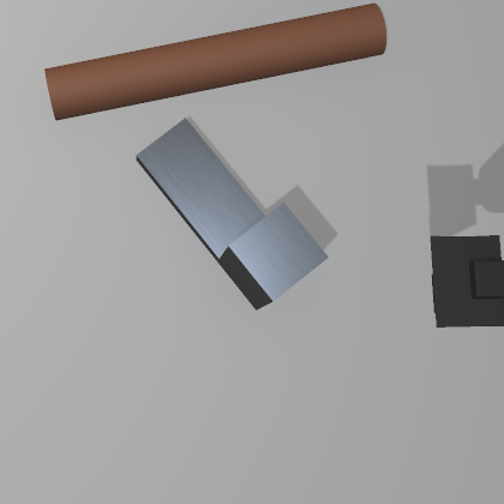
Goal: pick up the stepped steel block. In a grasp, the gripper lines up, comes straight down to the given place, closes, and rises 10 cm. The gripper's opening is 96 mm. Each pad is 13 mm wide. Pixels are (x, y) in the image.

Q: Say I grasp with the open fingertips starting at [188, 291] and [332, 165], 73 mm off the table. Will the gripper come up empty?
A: Yes.
